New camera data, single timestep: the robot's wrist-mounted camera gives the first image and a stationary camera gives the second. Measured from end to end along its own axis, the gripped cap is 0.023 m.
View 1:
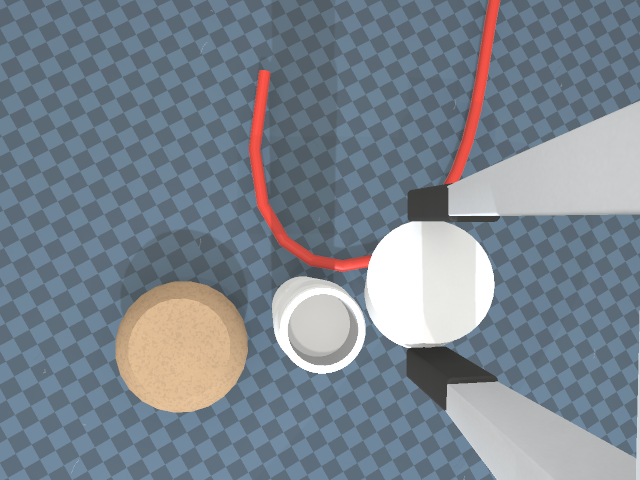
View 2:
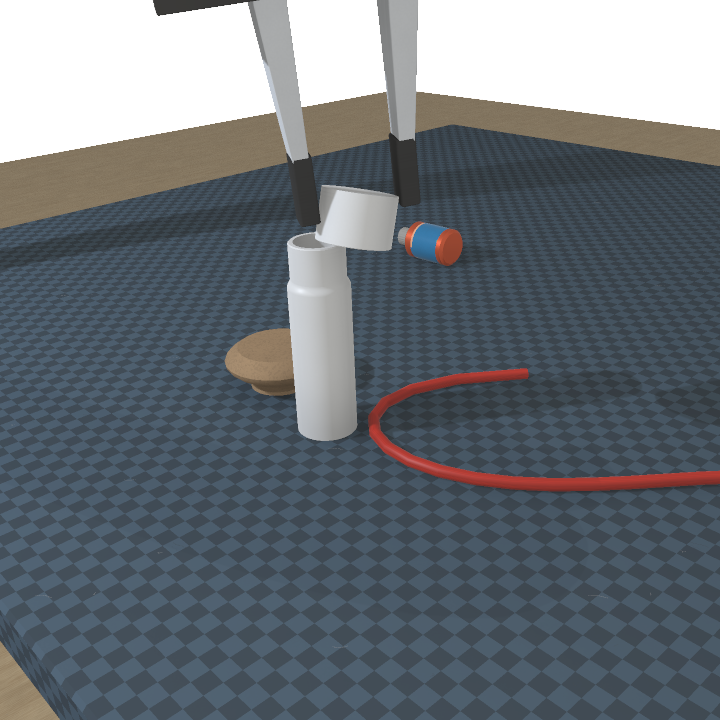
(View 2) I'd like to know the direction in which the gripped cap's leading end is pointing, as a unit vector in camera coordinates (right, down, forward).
[-0.14, 0.96, 0.26]

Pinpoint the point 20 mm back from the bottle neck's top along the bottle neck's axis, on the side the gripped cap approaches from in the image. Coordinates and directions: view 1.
(330, 337)

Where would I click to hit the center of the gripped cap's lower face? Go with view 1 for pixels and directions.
(419, 294)

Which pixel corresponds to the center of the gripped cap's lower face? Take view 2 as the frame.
(353, 243)

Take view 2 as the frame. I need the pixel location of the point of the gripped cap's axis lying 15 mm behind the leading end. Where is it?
(357, 209)

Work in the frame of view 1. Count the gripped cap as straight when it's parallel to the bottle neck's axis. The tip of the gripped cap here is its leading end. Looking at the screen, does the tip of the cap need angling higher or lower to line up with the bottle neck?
Higher

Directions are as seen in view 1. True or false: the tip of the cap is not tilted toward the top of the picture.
True

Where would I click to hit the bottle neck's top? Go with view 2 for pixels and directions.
(316, 240)

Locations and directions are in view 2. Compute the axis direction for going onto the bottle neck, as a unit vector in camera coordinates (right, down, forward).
[0.03, 0.90, 0.44]

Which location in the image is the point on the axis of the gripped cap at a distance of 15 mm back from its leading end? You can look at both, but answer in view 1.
(426, 285)

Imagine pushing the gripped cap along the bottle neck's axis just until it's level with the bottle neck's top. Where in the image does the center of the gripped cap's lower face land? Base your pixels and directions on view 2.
(353, 257)

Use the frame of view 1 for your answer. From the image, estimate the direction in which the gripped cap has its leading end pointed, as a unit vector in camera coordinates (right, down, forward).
[0.05, 0.27, 0.96]

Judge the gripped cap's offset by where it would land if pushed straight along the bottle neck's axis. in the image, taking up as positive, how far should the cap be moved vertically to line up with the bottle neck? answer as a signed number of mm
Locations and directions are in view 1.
-11.4 mm

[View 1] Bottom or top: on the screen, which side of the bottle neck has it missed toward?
top

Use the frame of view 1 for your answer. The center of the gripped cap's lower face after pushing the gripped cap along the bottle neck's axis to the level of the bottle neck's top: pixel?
(413, 293)

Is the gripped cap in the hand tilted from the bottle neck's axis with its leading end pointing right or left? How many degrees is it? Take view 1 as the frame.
9° right

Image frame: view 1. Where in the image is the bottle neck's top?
(323, 329)

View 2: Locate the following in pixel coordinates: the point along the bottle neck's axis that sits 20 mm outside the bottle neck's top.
(313, 198)
